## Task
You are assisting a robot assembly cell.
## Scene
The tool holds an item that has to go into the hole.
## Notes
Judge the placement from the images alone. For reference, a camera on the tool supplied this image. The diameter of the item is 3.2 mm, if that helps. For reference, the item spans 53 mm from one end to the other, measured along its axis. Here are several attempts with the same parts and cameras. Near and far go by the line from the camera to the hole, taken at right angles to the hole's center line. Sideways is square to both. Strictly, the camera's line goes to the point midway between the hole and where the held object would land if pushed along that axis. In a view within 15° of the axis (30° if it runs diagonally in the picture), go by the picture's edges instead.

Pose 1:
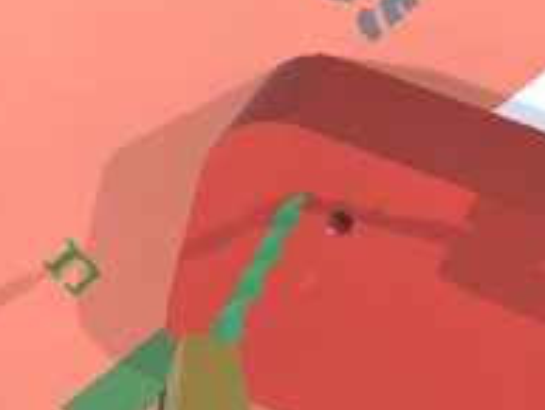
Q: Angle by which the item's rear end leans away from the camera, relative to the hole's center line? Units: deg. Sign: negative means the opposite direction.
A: +1

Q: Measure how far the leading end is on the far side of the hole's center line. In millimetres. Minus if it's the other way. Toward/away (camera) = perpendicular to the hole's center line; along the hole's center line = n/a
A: -0.2

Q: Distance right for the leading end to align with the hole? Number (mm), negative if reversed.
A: +6.3

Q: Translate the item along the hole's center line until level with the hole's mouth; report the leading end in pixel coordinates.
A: (298, 199)

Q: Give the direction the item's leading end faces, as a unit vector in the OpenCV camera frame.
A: [0.32, -0.36, 0.88]

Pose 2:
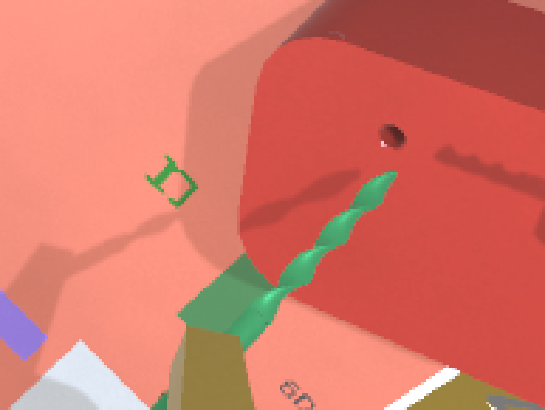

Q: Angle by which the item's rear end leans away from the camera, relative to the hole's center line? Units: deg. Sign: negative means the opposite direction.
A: +9

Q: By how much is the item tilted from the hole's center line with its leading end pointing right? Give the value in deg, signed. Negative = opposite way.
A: +6

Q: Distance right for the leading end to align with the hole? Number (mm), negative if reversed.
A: -2.6

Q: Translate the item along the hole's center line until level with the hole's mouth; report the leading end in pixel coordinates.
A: (410, 147)

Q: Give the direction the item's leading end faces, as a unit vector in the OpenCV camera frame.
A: [0.60, -0.45, 0.66]

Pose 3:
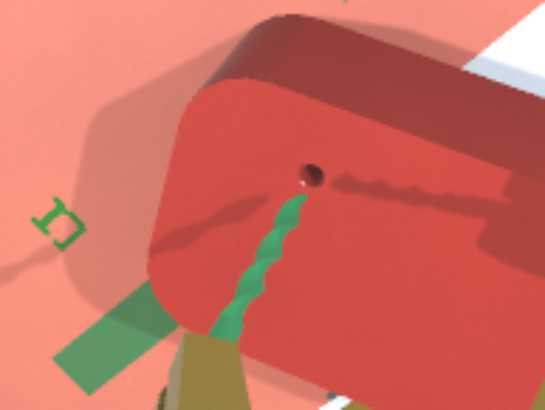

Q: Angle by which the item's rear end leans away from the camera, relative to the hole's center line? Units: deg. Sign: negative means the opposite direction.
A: 0

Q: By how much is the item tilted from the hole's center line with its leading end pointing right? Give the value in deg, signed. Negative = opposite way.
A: 0

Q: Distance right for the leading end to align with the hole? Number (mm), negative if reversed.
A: -0.1

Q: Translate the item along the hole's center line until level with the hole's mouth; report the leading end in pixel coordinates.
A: (311, 176)

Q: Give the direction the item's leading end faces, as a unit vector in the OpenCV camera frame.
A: [0.33, -0.36, 0.87]

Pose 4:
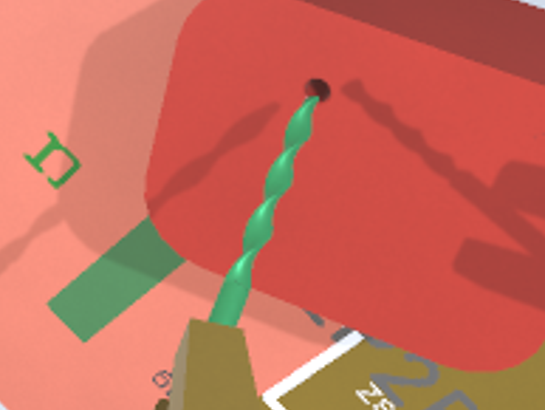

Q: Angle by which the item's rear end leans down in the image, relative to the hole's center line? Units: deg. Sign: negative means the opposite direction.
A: +21

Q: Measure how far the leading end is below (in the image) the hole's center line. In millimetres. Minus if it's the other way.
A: -1.6

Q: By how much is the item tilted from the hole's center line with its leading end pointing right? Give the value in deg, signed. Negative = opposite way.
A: +2

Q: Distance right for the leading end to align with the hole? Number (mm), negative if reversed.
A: -0.8

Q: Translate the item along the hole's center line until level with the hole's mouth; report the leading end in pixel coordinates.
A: (323, 81)

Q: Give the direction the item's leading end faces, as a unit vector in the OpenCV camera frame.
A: [0.33, -0.66, 0.67]

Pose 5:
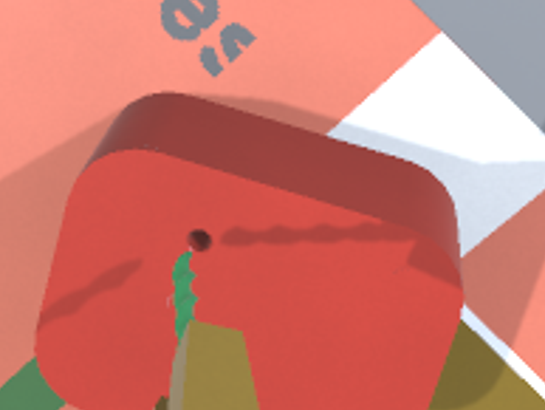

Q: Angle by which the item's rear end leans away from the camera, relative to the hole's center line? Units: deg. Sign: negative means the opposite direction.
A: -10

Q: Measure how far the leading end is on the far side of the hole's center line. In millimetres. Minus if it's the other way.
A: -0.9

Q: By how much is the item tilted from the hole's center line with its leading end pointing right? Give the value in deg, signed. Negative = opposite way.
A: -9

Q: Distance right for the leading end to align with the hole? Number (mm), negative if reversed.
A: +1.2

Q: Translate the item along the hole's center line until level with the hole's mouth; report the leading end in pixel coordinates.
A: (193, 233)

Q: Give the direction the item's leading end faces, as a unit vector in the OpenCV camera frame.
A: [-0.05, -0.17, 0.98]

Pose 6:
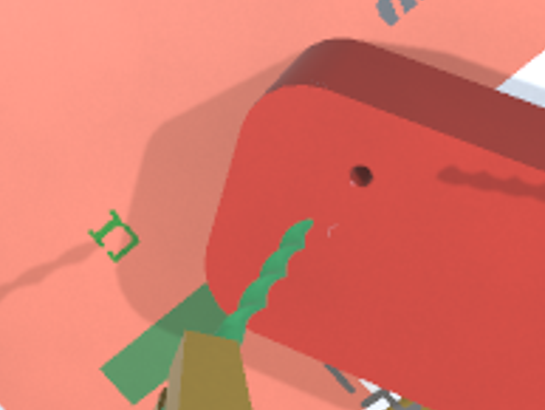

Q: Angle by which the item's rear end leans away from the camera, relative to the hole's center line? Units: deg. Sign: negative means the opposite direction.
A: +1

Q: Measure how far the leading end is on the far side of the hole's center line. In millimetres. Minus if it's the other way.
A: -1.9

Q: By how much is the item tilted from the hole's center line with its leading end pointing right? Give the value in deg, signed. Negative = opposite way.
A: +1

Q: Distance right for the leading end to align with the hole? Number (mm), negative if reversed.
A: +3.1

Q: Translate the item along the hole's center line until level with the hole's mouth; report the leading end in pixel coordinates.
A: (349, 156)

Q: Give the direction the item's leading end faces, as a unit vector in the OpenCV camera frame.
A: [0.35, -0.27, 0.90]

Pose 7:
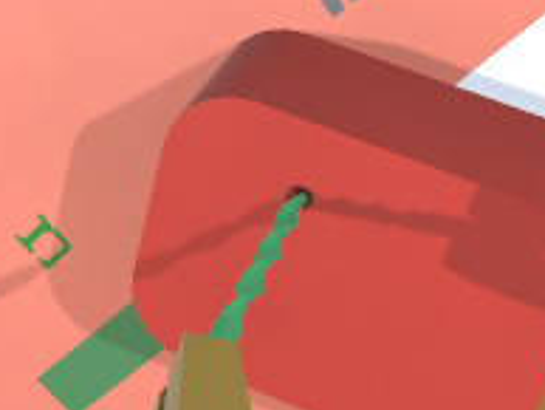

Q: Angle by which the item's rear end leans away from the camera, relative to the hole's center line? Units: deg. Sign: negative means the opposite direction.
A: 0

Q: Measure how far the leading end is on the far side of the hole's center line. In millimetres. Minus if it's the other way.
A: 0.0

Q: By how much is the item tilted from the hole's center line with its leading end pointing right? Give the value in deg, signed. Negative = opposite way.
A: 0

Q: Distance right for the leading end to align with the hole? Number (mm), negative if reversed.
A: 0.0

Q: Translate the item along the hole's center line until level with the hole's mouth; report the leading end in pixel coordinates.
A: (299, 198)

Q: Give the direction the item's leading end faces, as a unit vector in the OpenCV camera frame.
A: [0.32, -0.36, 0.88]

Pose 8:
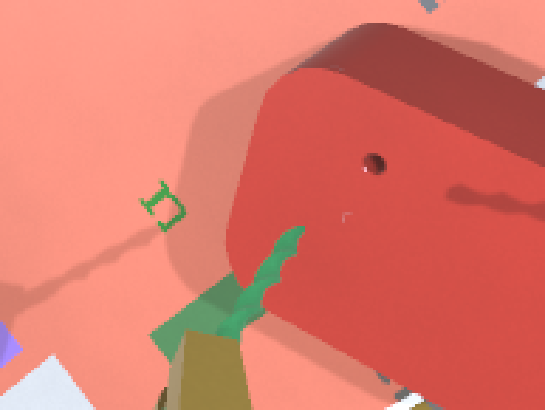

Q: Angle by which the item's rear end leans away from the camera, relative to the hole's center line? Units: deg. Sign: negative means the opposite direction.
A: -9

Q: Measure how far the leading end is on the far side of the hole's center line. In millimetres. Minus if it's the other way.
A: +1.6

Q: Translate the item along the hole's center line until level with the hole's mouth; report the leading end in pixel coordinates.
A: (365, 168)

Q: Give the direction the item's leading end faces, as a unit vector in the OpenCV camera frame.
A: [0.33, -0.25, 0.91]
